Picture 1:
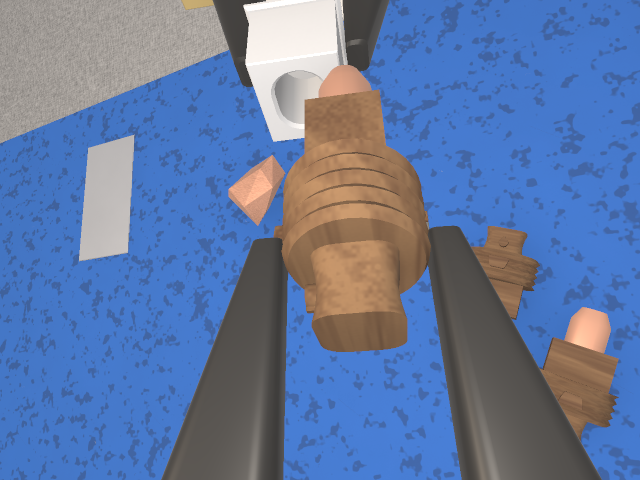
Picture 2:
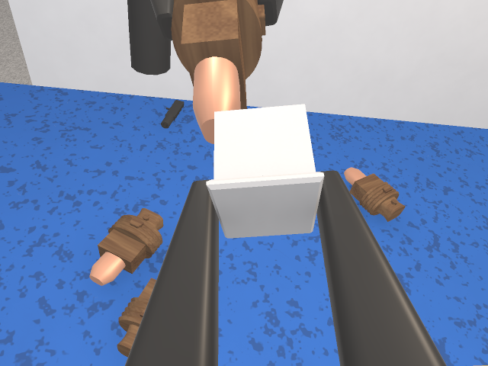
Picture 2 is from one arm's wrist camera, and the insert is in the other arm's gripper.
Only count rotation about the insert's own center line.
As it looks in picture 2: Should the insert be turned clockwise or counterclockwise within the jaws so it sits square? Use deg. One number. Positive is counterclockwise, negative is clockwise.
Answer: +3
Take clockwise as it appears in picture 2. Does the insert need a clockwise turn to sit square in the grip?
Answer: no
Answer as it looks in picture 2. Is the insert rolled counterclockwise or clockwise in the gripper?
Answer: clockwise
